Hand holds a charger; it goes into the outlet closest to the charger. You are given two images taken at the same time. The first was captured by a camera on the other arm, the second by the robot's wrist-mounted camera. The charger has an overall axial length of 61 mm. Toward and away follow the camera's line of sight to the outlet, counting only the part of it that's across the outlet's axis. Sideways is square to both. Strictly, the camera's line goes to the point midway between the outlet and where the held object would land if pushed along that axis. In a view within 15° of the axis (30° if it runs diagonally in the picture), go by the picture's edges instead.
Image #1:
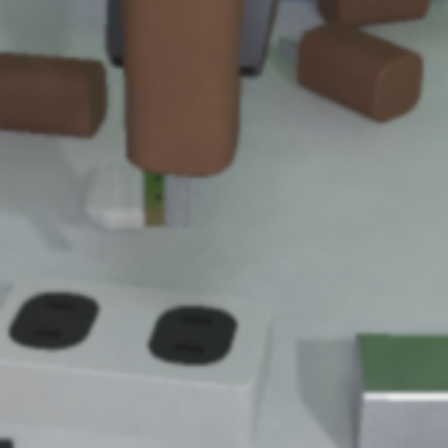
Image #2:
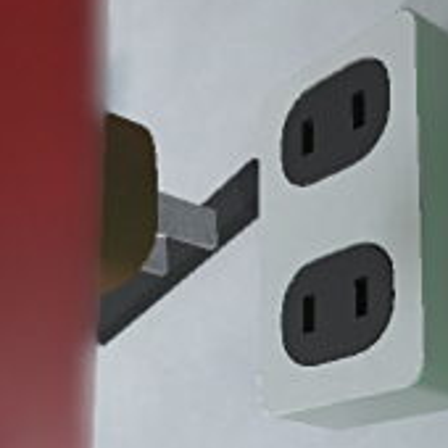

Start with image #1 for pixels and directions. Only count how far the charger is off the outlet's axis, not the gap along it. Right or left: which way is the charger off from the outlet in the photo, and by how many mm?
Left, 2 mm

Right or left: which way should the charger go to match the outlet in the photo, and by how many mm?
Right, 2 mm
